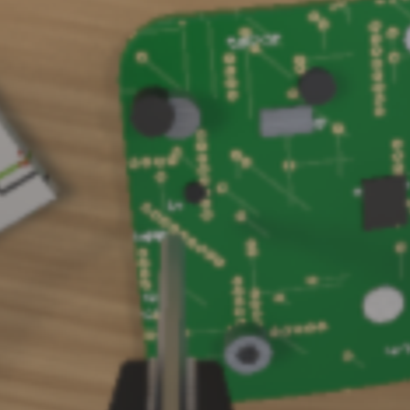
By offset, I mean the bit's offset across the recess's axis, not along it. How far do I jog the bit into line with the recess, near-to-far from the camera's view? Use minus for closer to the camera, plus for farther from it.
+28 mm

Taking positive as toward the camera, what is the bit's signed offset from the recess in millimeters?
+28 mm

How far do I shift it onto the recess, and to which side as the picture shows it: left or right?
11 mm to the right

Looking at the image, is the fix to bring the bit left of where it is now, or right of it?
The fix is to bring it right.

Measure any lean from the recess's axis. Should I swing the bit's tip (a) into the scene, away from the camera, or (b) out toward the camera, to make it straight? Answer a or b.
a

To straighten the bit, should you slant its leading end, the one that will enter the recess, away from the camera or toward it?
away
